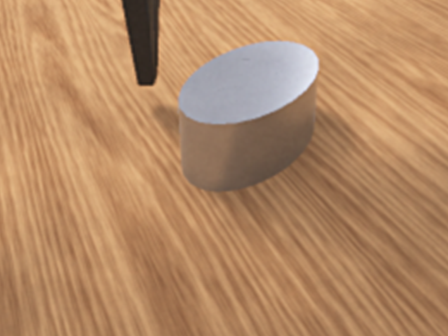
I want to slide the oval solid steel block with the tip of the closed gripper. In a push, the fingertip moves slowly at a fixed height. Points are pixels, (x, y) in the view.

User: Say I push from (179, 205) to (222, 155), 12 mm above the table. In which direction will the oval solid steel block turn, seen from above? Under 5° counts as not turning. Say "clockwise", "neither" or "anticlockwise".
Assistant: neither
